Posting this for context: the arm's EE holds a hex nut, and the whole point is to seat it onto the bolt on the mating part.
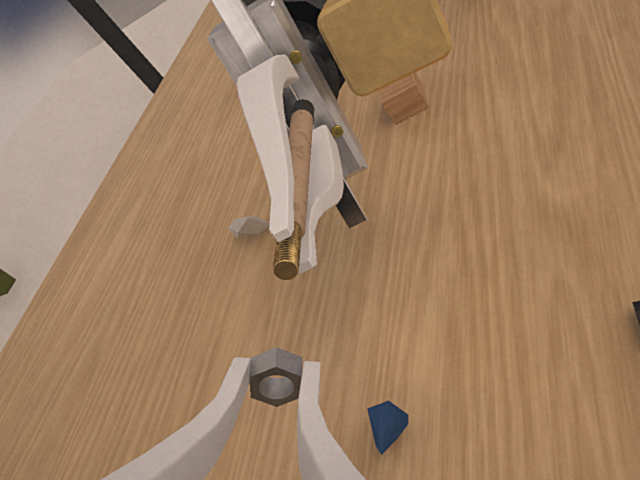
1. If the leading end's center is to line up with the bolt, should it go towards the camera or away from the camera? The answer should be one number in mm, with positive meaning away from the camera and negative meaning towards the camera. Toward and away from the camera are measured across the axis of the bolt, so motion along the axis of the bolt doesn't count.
-2.2
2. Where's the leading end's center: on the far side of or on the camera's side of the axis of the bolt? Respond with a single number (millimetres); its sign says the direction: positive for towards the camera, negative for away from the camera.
-2.2
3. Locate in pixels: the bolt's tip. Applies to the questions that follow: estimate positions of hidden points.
(285, 270)
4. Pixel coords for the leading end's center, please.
(277, 366)
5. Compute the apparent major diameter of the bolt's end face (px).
26 px
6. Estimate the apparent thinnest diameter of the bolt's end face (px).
20 px
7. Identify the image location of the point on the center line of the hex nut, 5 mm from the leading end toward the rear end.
(276, 387)
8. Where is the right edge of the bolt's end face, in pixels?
(298, 272)
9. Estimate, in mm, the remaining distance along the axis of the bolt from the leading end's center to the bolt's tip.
26.6 mm
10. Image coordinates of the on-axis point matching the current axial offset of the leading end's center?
(276, 358)
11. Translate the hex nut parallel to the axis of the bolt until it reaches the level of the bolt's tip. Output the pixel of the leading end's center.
(286, 278)
